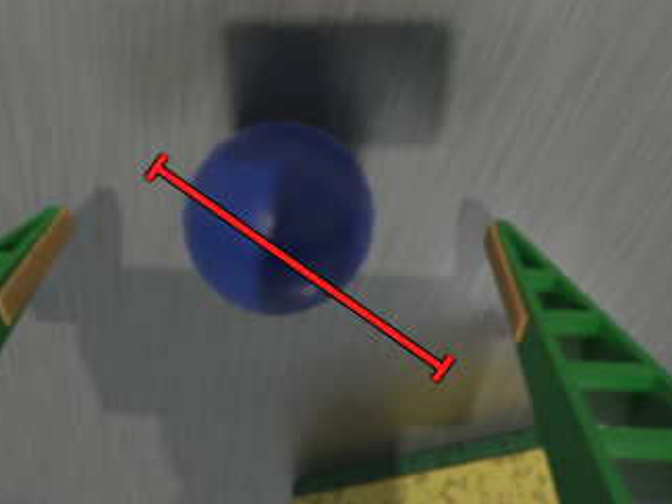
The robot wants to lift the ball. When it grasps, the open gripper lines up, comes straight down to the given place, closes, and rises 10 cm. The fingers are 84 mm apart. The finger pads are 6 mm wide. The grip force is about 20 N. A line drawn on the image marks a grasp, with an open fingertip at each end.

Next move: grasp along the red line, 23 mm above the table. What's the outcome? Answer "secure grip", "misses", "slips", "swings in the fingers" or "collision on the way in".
secure grip
